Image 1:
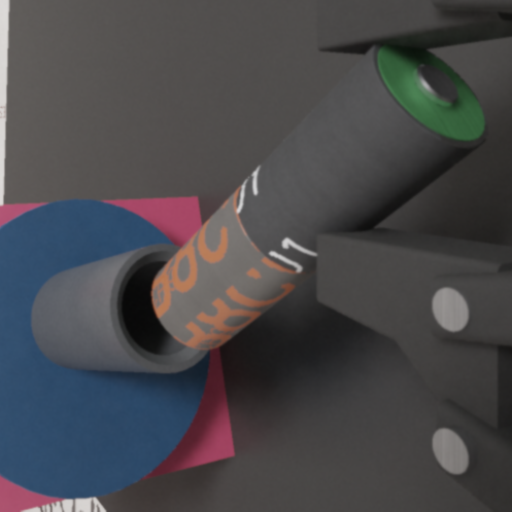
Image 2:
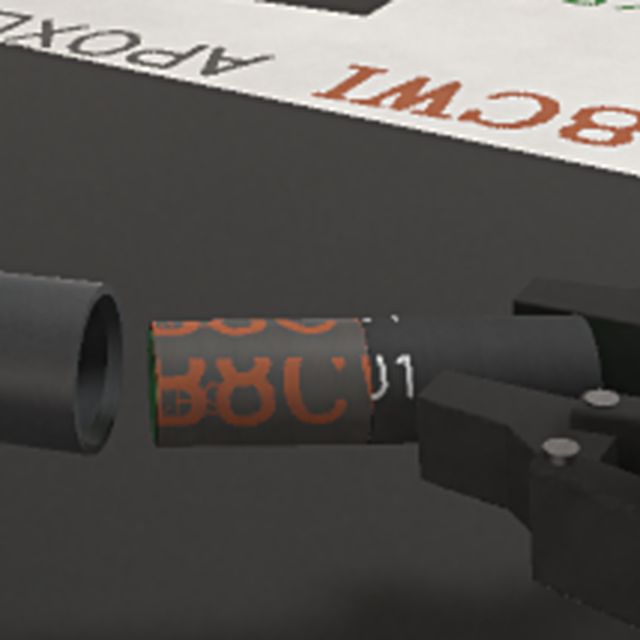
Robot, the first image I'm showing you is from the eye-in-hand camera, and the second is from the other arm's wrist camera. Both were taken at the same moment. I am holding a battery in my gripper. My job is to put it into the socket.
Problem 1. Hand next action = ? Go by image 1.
Tilt the battery's rear end 21° toward the bottom of the picture and 2° nearer to the camera, pivoting on its leading end. Move the battery 1 mm nearer to the camera. Then guide it straight in.
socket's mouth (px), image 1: (167, 306)
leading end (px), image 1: (193, 304)
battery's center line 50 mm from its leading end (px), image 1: (357, 155)
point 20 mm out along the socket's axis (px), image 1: (222, 299)
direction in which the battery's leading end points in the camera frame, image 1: [-0.42, 0.59, 0.69]
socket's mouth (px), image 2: (100, 369)
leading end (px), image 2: (151, 384)
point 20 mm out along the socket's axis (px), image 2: (228, 385)
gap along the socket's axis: 8 mm
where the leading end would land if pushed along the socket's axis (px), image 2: (100, 377)
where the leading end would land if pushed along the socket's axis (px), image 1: (173, 306)
